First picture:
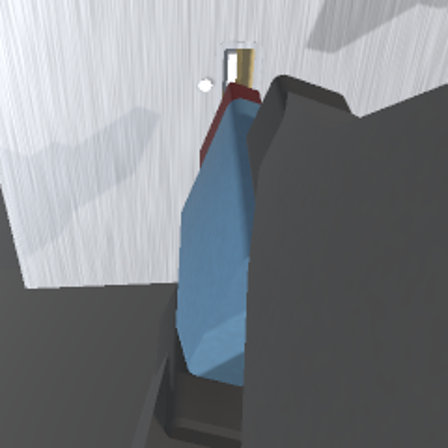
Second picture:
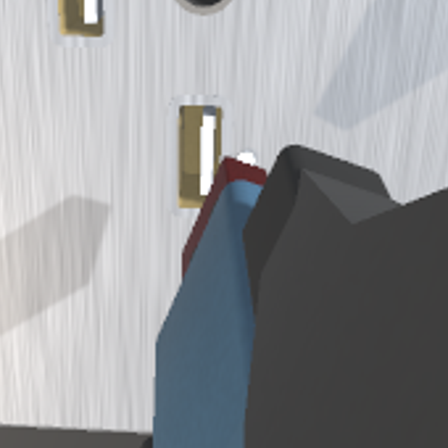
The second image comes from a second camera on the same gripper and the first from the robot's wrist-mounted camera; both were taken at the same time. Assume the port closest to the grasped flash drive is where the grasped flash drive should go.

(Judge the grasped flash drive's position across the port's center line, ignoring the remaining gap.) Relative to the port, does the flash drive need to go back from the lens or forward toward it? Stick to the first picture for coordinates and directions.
Back from the lens, 2 mm.

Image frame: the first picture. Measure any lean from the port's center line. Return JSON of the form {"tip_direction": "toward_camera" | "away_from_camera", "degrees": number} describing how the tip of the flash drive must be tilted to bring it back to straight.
{"tip_direction": "toward_camera", "degrees": 6}

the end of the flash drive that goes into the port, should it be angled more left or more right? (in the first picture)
left

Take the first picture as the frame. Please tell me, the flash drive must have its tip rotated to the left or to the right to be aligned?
To the left.

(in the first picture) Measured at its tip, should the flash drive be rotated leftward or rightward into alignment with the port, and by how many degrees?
Leftward, 2°

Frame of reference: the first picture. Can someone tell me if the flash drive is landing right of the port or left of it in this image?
It's landing left of it.

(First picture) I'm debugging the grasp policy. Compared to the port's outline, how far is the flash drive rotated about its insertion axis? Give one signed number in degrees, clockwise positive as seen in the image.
20°

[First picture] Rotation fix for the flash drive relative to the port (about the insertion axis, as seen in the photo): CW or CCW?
CCW

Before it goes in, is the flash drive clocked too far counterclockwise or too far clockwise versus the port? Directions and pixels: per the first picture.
clockwise
